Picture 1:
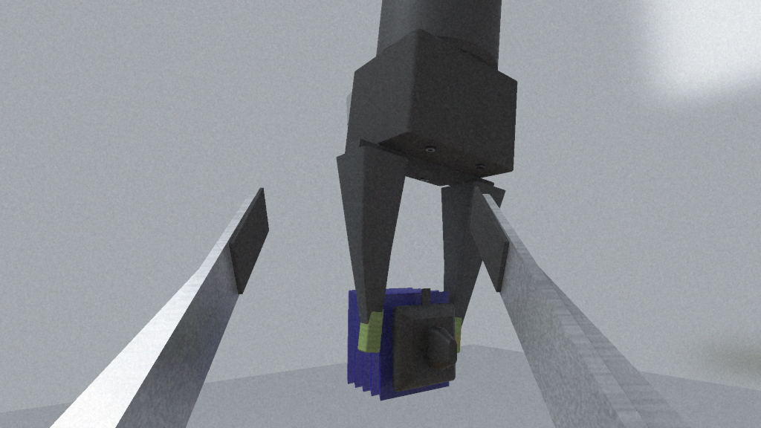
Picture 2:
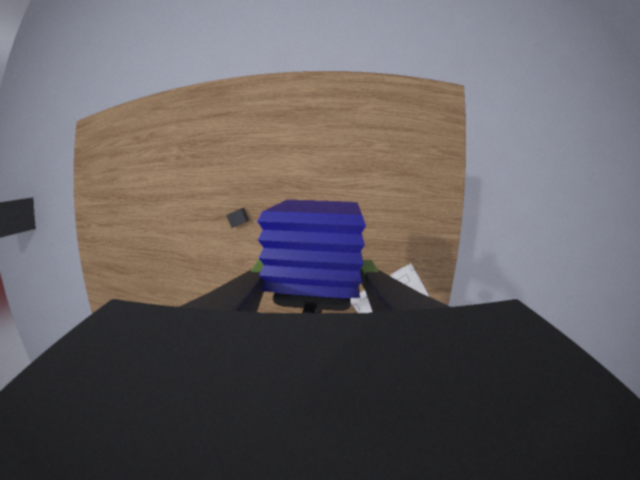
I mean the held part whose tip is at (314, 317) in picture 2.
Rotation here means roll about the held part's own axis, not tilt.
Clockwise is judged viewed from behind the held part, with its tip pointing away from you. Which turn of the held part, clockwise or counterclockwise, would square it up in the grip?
counterclockwise
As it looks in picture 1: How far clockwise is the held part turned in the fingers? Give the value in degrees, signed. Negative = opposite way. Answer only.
-6.8
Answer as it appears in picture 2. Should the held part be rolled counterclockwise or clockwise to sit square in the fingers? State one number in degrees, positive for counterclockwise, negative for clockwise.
6.8
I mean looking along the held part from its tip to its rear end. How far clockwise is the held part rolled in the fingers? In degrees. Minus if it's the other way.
-6.8
